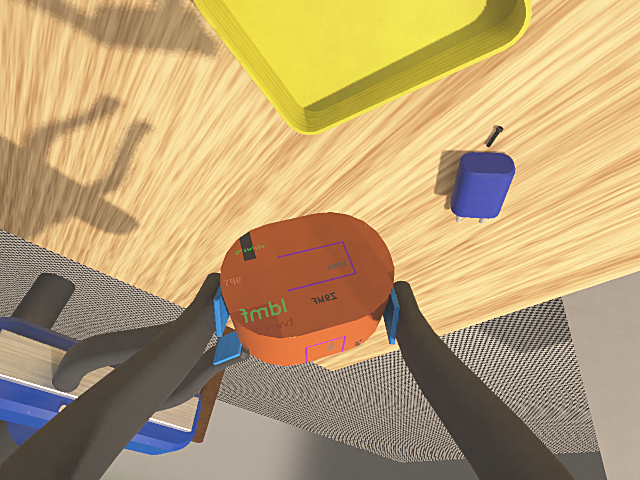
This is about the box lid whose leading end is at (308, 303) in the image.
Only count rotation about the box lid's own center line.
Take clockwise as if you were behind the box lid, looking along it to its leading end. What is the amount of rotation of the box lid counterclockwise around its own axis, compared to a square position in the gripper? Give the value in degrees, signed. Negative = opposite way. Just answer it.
19.1

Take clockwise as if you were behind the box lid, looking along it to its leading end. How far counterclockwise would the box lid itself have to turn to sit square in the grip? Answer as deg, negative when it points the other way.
-19.1

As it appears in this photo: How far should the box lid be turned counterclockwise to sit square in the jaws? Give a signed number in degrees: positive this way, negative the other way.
-19.1

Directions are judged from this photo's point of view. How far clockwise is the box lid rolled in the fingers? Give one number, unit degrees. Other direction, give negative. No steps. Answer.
-19.1
